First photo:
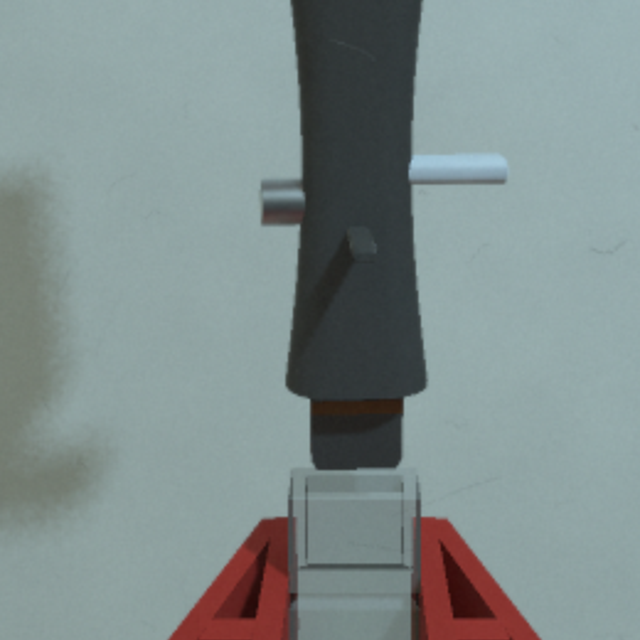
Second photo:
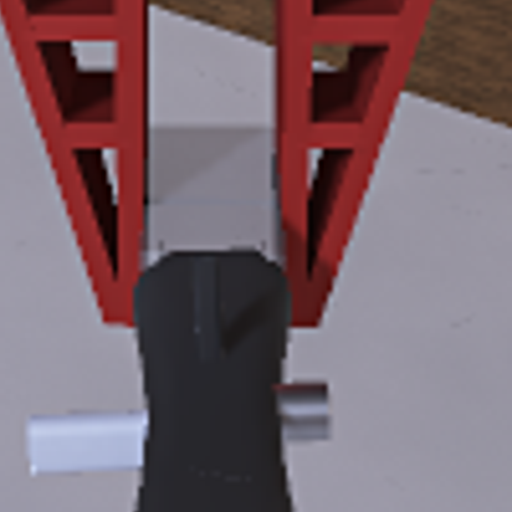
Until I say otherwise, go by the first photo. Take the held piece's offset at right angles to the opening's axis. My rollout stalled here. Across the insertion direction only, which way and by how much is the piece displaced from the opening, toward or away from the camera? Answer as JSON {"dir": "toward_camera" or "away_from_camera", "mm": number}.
{"dir": "toward_camera", "mm": 3.6}
